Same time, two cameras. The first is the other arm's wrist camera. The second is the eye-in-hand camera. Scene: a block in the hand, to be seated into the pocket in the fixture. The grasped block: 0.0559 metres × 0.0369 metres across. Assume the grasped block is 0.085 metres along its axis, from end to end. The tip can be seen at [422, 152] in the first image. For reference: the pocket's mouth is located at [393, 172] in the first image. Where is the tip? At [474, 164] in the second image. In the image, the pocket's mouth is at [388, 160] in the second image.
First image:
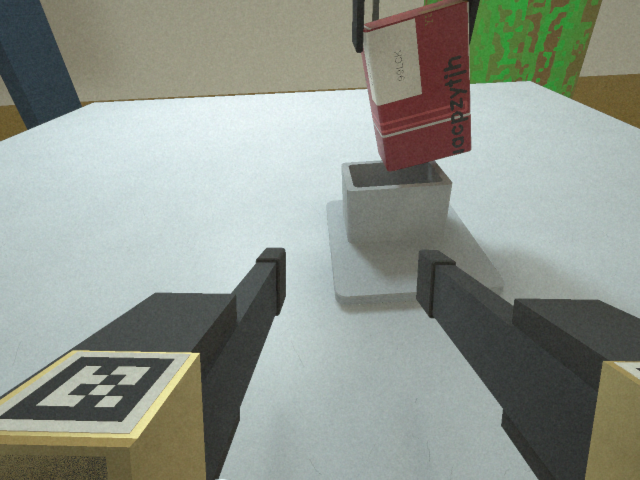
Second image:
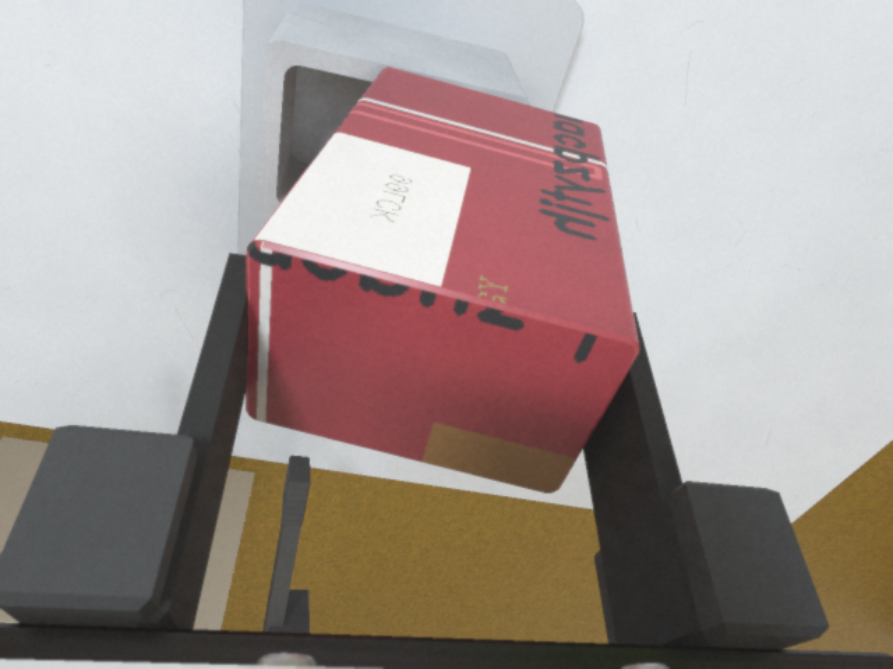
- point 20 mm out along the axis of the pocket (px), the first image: [394, 144]
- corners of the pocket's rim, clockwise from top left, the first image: [348, 164], [427, 159], [444, 181], [354, 187]
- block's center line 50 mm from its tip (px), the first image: [414, 77]
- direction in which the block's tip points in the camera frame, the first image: [0.25, 0.80, 0.55]
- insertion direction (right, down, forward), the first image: [0.06, 0.83, 0.55]
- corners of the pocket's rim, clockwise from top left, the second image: [284, 62], [511, 113], [472, 240], [275, 205]
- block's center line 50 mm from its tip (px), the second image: [450, 266]
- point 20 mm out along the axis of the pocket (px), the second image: [387, 194]
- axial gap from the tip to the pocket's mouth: 10.5 mm
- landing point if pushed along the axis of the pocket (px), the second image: [471, 148]
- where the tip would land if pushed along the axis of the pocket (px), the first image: [420, 166]
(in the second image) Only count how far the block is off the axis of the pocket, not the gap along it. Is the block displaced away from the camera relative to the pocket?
No
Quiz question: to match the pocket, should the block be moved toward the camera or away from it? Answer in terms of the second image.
Away from it
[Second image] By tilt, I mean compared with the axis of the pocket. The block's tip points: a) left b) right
b
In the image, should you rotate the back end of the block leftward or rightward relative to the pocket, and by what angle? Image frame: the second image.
Rightward, 11°
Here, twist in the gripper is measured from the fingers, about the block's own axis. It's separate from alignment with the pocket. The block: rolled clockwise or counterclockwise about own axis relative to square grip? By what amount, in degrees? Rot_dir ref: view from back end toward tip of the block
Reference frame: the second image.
0°
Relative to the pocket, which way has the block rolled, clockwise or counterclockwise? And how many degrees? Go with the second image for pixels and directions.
counterclockwise, 1°
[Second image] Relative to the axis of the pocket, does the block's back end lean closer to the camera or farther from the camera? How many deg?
closer, 3°
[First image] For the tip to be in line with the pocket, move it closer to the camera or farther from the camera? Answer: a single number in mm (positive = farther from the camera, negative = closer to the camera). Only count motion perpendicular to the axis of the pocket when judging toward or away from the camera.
-13.5
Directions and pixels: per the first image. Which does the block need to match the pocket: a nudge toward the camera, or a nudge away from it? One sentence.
It needs a nudge toward the camera.
